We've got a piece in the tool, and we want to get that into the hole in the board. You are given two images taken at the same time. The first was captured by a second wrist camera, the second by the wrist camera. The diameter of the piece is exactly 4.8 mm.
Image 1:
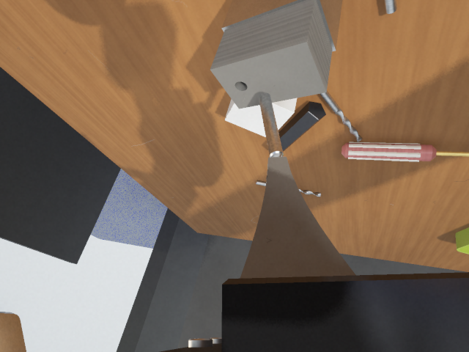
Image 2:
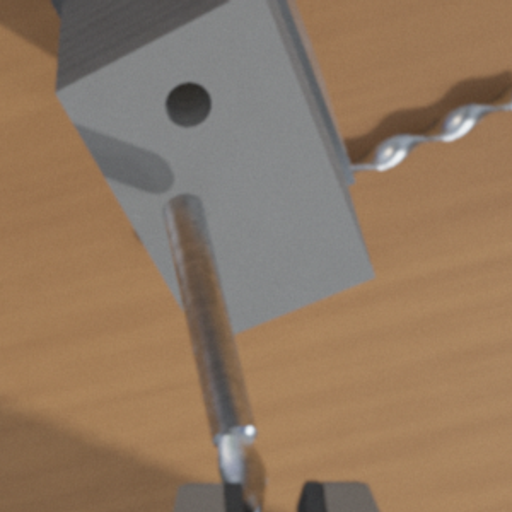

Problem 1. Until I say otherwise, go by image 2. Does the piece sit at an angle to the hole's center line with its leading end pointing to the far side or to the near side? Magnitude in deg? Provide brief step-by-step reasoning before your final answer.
If it were straight, the piece would be seen about 31° from end-on
It's seen about 51° from end-on
Its rear end leans 51 - 31 = 20° to the far side, so its leading end points to the near side
So: near side, 20°
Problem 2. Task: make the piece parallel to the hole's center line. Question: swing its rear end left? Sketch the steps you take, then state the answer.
Leading end at x=182, y=205
30 mm back along its center line: x=233, y=433
If it were straight, that would be at x=197, y=374
The difference has a component of 31.4 px right
At about 10.12 px/mm, that's 31.4 / 10.12 = 3.1 mm
Its rear end leans asin(3.1 / 30) = 6° that way, so its leading end points left
So: yes
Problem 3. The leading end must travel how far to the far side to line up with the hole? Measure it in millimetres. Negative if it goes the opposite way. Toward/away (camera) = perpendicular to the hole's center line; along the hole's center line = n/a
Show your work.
Image 2: leading end at x=182, y=205, hole at x=188, y=105
Image 1: leading end at x=264, y=96, hole at x=241, y=86
Let g be the gap along the axis, d the offset away from image 2's camera, and s the offset to the right in image 2
s ≈ -1.8 mm
In image 2 it looks 10.5 mm out along the axis: 0.44 g + 0.9 d + 0.02 s = 10.5
In image 1 it looks 1.1 mm out along the axis: 0.75 g - 0.24 d - 0.62 s = 1.1
Solving: g = 3.2 mm, d = 10.1 mm
So: -10.1
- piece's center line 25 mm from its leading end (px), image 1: x=274, y=143
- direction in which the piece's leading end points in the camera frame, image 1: [-0.08, -0.81, 0.58]
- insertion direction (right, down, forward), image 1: [0.23, -0.87, 0.44]
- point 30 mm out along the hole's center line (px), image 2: x=205, y=263
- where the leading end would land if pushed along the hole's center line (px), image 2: x=180, y=190
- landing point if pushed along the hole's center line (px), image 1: x=265, y=90
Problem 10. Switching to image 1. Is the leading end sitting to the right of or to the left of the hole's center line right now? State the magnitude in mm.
right, 10.2 mm
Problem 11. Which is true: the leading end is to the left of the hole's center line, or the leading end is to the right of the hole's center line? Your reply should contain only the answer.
right
